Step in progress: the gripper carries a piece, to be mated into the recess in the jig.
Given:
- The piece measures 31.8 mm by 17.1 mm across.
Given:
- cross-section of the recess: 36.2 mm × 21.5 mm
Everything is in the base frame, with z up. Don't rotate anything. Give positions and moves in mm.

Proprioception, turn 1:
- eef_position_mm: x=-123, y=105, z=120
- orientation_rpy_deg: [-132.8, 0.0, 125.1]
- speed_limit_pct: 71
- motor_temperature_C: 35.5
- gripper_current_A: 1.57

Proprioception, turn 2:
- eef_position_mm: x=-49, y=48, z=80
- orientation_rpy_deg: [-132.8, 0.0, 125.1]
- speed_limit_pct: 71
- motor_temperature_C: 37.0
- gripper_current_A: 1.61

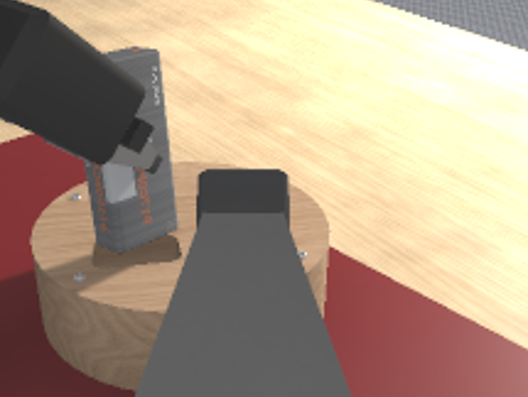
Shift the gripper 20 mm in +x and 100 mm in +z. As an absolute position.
x=-29, y=48, z=180
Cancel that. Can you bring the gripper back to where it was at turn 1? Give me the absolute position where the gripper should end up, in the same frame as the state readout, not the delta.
x=-123, y=105, z=120
